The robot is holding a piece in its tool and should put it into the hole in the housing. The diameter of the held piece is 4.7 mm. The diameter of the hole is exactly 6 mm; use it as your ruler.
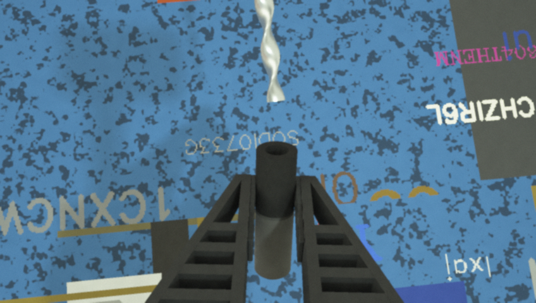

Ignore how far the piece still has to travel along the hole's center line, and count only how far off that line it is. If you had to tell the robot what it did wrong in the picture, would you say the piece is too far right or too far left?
I'd say it's too far left.
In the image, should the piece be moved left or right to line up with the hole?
Right
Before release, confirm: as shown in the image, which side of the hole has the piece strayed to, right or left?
Left
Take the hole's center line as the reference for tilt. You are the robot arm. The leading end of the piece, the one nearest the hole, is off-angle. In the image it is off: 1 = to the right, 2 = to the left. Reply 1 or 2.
1
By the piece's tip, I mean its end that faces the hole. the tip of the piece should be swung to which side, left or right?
left
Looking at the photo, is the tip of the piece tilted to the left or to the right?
To the right.
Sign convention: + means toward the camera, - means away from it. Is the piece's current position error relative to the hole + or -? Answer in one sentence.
The error is -.
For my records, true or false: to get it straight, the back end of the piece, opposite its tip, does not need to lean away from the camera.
True
